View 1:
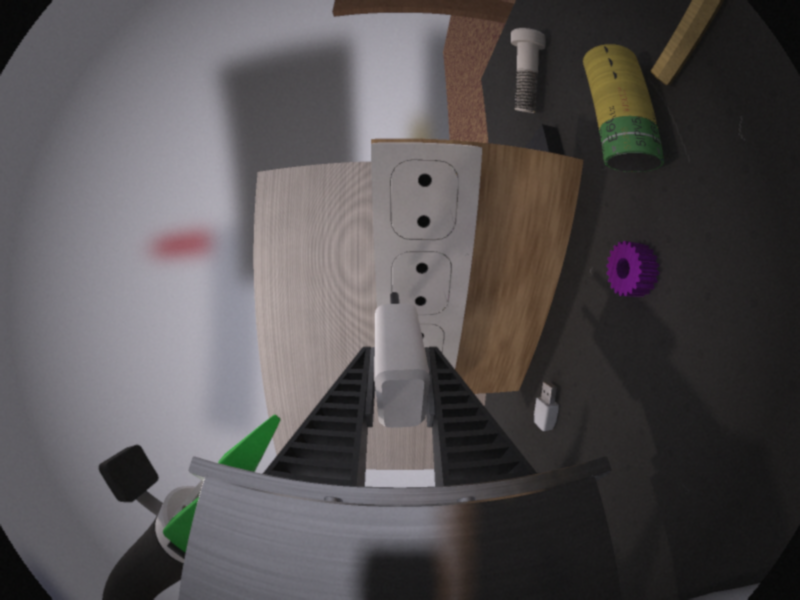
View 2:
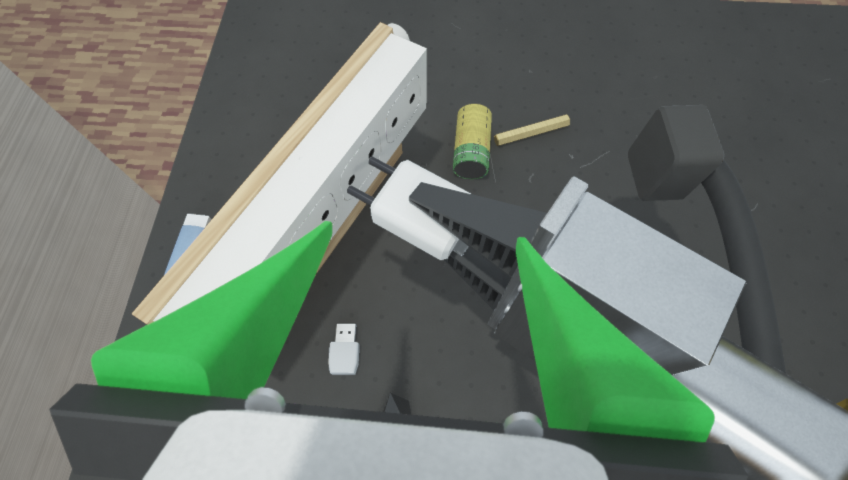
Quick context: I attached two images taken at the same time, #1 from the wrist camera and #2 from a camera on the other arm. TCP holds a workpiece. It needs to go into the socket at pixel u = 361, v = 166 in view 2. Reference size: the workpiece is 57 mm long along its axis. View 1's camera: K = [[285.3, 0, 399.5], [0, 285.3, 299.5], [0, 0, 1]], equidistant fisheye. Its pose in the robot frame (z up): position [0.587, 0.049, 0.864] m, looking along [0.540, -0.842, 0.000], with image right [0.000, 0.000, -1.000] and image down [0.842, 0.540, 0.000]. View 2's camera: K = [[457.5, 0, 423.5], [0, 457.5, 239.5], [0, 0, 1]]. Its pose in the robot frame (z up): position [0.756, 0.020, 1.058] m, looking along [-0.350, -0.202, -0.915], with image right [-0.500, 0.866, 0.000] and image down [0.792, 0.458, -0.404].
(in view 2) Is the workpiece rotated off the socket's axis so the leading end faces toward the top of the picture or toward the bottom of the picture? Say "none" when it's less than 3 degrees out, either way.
none
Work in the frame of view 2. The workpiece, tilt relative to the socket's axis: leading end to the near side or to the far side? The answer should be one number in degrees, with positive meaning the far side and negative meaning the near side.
-3
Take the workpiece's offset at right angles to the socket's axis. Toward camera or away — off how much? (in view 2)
16.7 mm toward the camera.
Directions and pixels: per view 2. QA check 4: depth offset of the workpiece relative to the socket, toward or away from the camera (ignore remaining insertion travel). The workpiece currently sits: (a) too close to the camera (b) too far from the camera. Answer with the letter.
a
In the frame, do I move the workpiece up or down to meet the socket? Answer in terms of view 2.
up
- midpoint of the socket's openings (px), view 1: [421, 285]
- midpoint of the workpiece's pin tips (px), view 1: [394, 311]
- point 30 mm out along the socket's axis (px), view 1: [425, 321]
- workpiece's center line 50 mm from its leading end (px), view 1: [401, 389]
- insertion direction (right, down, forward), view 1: [0.00, -0.54, 0.84]
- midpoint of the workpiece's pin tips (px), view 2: [359, 174]
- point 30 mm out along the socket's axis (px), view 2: [410, 191]
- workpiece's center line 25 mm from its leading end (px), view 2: [403, 198]
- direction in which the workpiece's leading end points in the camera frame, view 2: [-0.86, -0.48, 0.14]
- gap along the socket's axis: 0.77 cm
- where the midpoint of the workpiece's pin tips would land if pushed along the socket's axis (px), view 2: [346, 167]
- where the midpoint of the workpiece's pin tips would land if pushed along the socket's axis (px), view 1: [394, 302]
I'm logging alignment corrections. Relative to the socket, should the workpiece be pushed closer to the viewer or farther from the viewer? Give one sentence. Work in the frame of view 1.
It should be pushed closer to the viewer.
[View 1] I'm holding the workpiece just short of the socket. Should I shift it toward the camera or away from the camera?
I should shift it toward the camera.
